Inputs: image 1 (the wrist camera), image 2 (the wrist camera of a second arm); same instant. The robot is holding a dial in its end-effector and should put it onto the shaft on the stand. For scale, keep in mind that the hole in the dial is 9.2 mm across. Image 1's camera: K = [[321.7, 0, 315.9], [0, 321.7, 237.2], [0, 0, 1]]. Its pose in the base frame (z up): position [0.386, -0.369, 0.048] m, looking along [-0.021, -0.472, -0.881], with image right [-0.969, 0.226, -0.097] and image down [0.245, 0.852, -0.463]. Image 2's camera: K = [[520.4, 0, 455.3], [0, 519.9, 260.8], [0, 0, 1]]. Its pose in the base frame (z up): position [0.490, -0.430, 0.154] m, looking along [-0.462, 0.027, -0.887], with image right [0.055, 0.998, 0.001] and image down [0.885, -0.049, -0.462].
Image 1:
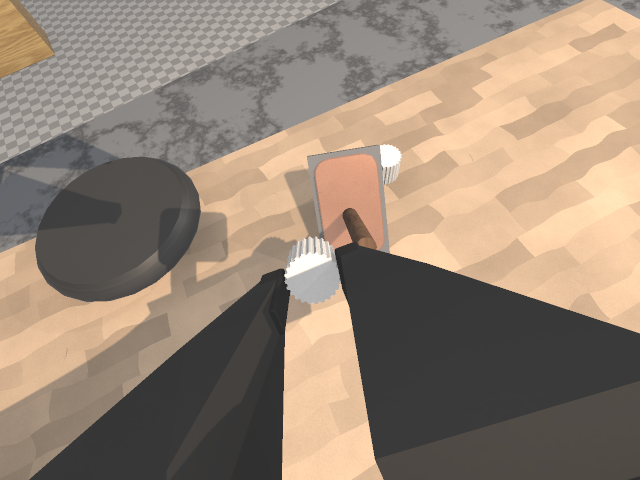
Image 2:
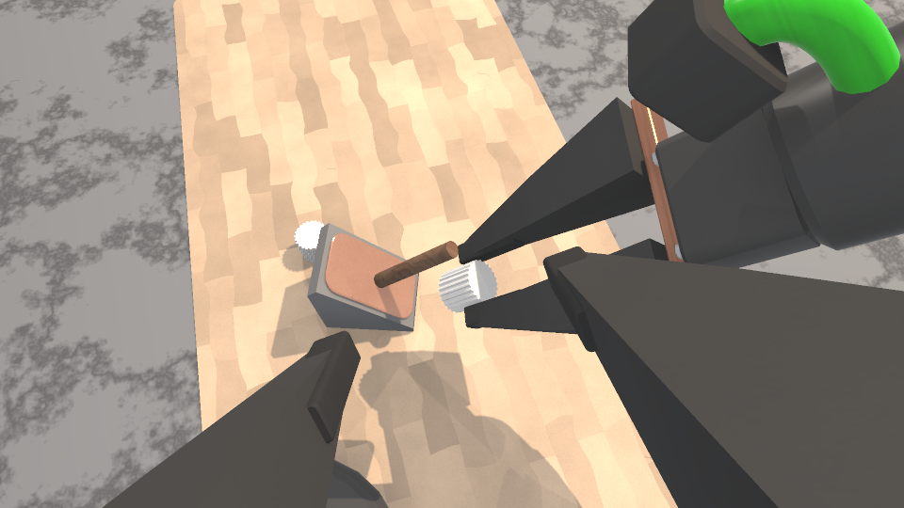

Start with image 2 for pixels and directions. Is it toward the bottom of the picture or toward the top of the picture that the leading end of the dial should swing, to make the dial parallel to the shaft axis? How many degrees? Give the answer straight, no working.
0°

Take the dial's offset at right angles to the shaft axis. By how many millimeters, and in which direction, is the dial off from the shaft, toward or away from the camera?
12.2 mm toward the camera

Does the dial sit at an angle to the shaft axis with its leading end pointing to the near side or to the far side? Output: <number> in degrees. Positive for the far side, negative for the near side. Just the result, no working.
0

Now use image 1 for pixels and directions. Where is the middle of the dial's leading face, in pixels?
[312, 260]

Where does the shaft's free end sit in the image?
[366, 247]

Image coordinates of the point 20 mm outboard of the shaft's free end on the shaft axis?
[375, 265]

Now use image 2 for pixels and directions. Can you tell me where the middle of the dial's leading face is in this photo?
[453, 291]

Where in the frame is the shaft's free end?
[452, 249]

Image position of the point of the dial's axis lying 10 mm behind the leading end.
[468, 286]

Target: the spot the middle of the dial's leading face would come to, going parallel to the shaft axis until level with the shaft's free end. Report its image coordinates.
[452, 292]

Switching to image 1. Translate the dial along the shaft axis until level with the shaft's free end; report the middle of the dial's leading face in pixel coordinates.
[312, 259]
